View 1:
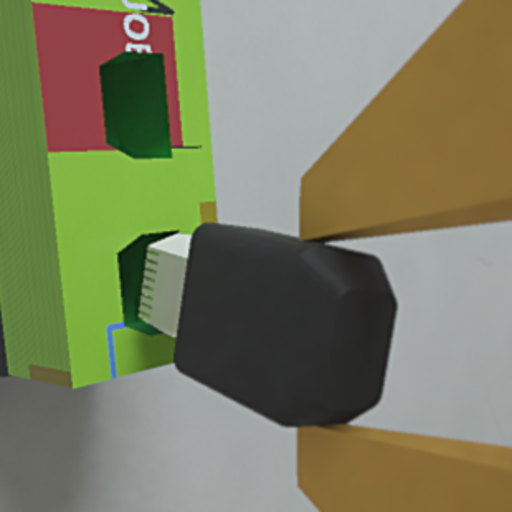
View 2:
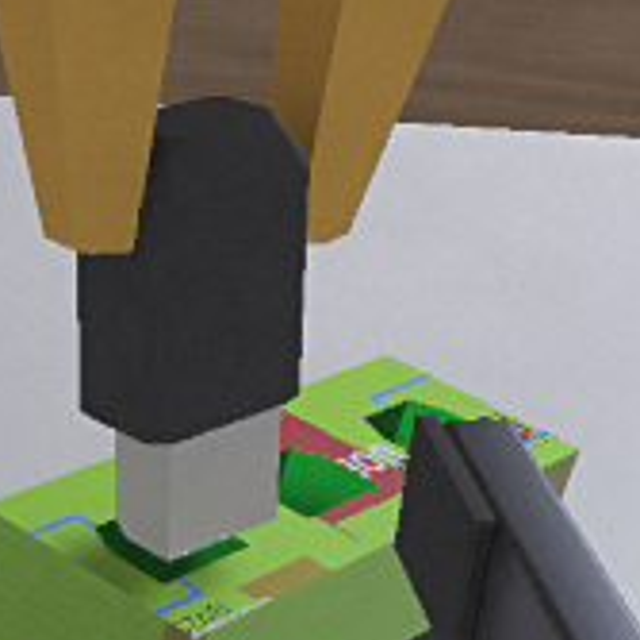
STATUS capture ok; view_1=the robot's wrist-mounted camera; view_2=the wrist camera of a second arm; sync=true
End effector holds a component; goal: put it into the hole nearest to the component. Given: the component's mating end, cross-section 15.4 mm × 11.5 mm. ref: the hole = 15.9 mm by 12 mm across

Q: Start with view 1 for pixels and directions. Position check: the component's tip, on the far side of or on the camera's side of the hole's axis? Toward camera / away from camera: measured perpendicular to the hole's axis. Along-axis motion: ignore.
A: Far side
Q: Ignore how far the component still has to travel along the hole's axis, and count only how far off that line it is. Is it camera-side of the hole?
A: No.
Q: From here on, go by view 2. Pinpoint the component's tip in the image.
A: (187,522)
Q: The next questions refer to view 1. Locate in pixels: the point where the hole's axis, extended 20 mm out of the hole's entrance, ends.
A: (239,290)
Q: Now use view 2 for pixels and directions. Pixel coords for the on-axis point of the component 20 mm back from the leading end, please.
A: (190,351)
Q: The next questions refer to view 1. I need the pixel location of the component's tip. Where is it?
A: (176,283)
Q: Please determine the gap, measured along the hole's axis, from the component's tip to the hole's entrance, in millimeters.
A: 3.3
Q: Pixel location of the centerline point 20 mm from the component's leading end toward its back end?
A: (245,309)
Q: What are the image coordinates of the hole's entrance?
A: (152,284)
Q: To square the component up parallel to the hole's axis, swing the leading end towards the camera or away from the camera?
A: Towards
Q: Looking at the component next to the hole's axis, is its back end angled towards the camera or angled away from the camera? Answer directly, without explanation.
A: Towards
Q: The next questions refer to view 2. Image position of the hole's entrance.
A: (165,539)
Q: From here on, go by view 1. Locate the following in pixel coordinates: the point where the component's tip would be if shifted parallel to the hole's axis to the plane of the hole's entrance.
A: (163,282)
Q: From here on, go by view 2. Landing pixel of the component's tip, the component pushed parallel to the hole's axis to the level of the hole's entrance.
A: (180,548)
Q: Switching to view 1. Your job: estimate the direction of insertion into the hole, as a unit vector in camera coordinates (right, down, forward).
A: [-0.74, -0.06, 0.67]
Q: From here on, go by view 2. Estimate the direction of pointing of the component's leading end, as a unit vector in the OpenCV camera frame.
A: [0.06, 0.89, 0.45]
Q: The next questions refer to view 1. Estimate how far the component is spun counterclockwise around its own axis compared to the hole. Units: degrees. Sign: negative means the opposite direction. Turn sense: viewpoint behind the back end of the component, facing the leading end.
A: -11
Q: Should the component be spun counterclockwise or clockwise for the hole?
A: Counterclockwise
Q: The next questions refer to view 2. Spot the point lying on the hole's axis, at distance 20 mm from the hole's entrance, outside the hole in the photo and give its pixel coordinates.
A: (209,377)
